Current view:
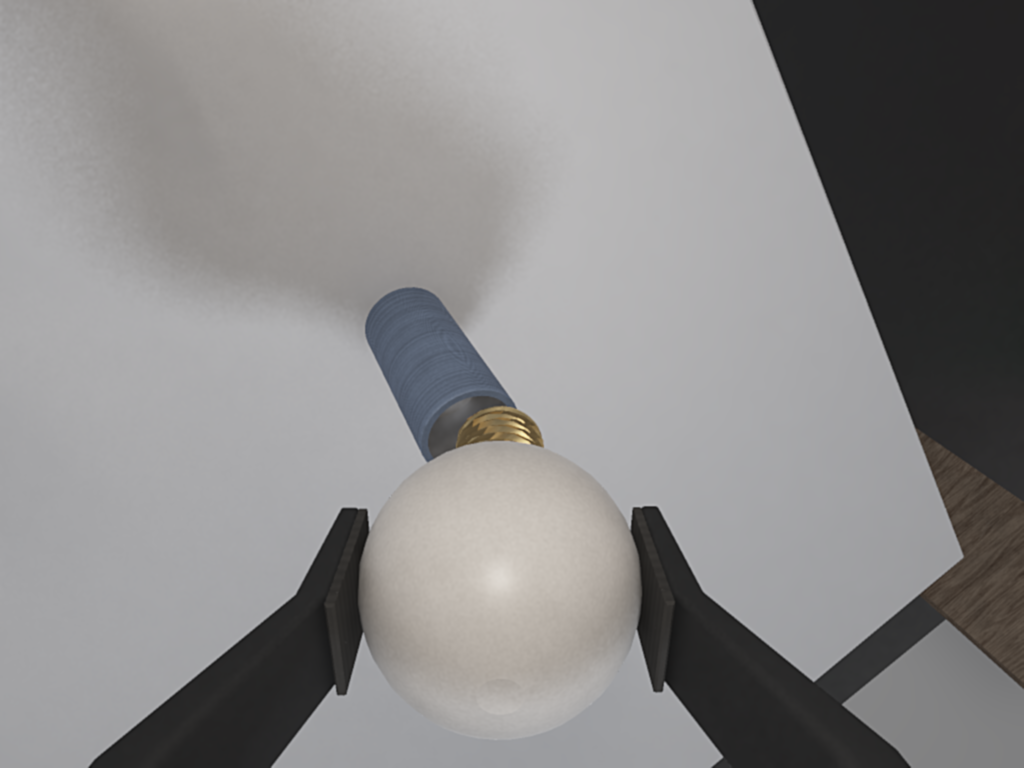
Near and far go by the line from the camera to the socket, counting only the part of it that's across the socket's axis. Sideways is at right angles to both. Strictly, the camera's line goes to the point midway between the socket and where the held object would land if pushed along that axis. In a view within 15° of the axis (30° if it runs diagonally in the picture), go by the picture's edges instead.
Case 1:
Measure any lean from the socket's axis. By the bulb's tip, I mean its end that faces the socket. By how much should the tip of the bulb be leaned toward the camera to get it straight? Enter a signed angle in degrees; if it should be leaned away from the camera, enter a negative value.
23°
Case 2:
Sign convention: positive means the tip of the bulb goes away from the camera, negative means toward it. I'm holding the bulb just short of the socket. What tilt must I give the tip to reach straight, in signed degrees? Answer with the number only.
-23
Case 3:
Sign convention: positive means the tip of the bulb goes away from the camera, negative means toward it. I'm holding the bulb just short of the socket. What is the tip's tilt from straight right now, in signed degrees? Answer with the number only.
23
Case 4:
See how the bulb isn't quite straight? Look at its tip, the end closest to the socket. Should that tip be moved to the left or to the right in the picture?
Left
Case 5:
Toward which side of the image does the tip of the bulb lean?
Right
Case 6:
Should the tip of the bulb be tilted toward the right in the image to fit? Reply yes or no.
no
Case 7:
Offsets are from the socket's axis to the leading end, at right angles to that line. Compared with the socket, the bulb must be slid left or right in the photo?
Left
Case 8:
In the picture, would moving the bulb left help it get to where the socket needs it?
Yes
